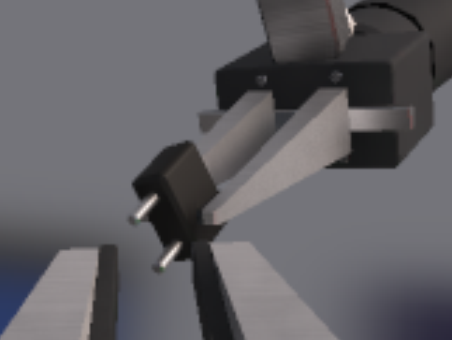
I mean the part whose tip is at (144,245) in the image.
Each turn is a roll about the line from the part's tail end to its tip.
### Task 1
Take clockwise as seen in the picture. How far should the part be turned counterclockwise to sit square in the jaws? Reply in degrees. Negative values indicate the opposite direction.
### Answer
-15
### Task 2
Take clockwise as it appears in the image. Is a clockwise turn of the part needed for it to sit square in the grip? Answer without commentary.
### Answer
yes
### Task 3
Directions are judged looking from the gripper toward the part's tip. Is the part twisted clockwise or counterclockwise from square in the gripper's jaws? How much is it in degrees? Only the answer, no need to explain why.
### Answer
clockwise, 15°
